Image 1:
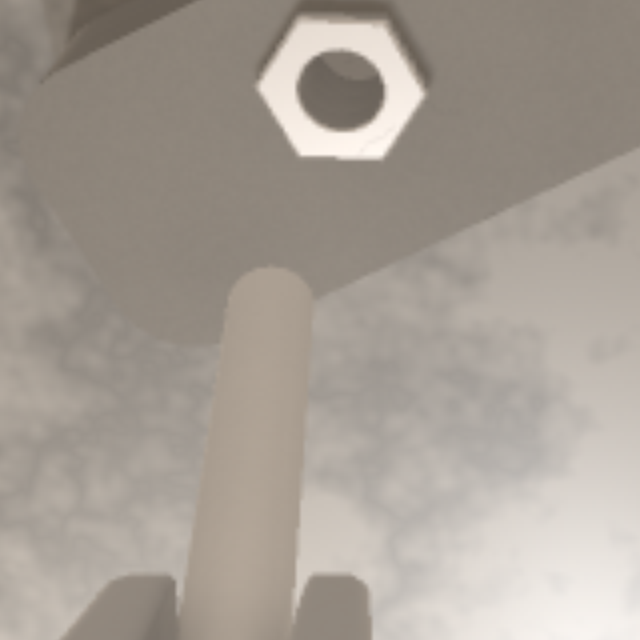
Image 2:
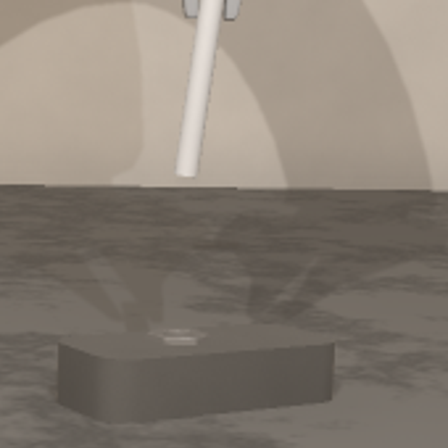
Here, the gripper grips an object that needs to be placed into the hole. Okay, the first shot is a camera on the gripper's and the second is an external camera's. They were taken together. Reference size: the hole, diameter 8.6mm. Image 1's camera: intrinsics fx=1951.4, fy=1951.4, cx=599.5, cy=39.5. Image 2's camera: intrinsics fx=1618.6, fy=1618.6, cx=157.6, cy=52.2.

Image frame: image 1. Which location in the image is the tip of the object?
(271, 305)

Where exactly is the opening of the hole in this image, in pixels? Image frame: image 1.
(340, 91)

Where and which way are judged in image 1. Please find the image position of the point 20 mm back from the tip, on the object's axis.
(256, 437)

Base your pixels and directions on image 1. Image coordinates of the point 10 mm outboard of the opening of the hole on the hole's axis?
(327, 129)

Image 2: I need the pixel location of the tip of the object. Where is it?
(185, 175)

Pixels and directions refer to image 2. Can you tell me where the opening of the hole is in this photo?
(178, 332)

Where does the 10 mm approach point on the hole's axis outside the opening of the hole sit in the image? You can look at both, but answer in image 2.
(180, 296)

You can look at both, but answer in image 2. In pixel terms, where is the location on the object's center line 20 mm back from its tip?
(196, 104)

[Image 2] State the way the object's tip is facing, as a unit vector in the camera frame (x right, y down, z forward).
[-0.15, 0.99, -0.01]

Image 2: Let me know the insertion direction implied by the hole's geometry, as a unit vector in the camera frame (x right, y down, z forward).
[-0.04, 1.00, 0.00]

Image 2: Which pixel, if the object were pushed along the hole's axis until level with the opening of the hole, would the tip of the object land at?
(178, 333)

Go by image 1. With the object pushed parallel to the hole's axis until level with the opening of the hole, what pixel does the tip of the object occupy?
(340, 101)

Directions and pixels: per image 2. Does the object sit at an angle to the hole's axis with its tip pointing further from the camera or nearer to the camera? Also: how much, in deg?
1° nearer

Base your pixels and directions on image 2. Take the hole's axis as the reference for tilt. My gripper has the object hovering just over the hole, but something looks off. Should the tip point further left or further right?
Further right.

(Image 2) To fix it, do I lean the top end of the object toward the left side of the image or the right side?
Left side

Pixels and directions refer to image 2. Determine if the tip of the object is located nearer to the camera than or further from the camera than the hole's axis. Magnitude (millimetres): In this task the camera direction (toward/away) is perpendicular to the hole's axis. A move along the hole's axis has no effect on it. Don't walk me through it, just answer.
1.1 mm nearer

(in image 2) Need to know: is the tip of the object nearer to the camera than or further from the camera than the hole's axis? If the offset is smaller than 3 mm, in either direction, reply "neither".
neither

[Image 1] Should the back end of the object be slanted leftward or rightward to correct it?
It should be slanted leftward.

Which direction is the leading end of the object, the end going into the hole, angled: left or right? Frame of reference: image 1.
left
